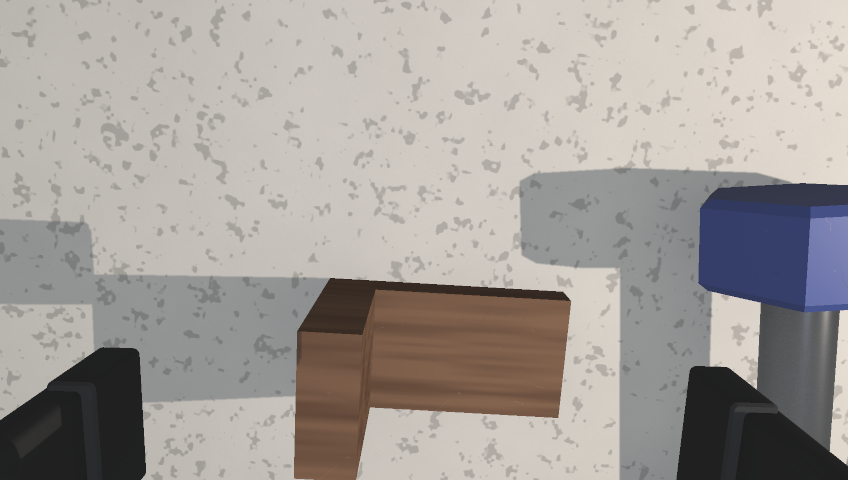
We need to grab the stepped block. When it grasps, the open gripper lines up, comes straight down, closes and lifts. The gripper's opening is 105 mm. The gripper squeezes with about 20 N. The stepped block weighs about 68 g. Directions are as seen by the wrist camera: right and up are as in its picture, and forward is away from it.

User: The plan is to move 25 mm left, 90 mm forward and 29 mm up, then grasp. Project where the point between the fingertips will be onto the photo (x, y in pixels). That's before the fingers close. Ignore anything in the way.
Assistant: (344, 259)

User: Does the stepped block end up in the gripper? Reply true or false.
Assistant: false
